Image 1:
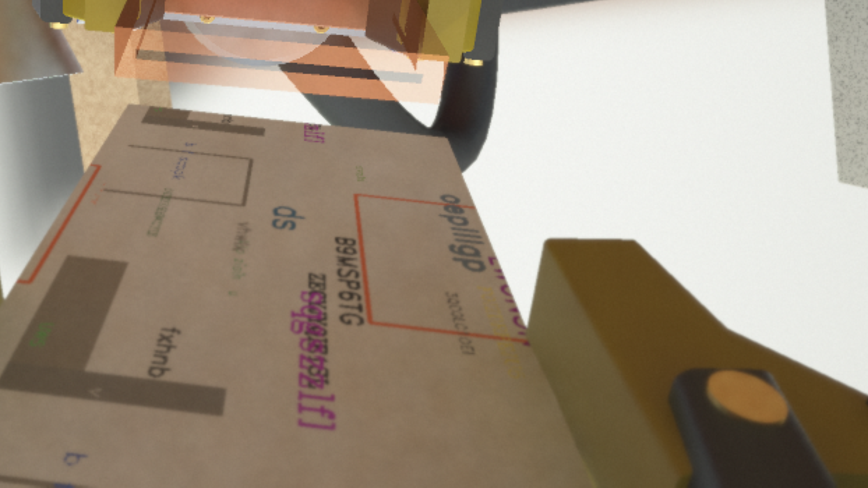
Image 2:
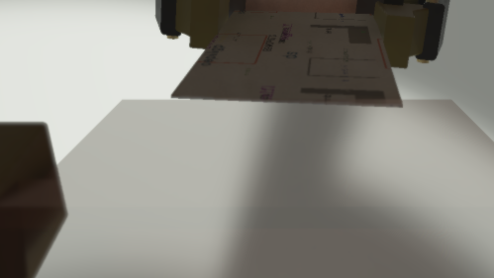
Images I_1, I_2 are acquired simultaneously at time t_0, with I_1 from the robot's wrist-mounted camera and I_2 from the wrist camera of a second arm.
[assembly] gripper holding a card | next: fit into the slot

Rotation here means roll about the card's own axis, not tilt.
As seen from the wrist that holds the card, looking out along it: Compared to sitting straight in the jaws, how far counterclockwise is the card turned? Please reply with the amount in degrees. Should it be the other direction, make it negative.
-5
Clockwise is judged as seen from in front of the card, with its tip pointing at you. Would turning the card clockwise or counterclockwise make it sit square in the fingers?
clockwise
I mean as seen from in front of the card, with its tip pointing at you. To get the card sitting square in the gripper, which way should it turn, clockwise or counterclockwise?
clockwise
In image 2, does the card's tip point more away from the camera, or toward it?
toward
